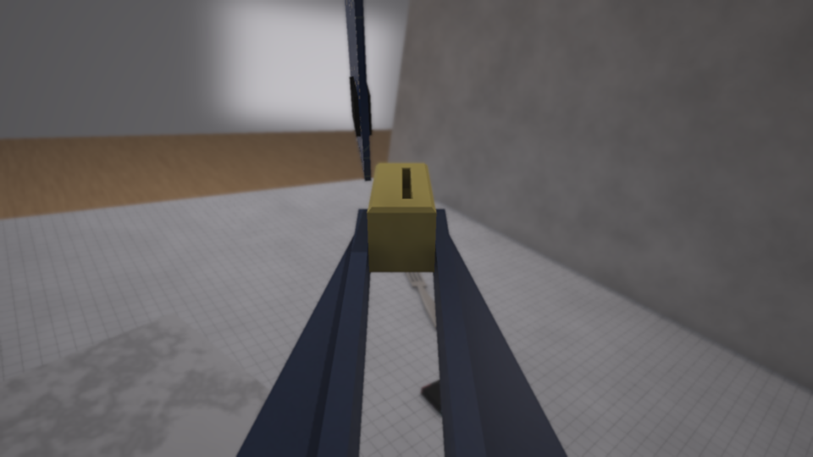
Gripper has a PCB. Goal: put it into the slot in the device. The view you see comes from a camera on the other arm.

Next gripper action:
Swing the PCB's rear end 21 deg to the far side, pivoting on its tip. Turn it 11 deg clockwise, as seen from its rear end. Shift the PCB 11.2 mm right and 0.9 mm to the near side. Then push it straight in.
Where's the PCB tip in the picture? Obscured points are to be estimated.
(362, 152)
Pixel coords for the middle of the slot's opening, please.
(406, 181)
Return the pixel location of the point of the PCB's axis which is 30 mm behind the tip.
(354, 27)
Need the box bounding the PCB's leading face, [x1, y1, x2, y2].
[353, 126, 371, 182]
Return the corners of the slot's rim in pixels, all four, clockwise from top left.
(402, 167), (410, 167), (412, 198), (402, 198)
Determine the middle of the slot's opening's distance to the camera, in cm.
11.4 cm
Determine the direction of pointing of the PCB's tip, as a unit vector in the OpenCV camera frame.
[-0.01, 0.70, 0.72]
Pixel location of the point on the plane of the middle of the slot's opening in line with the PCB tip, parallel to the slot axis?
(363, 181)
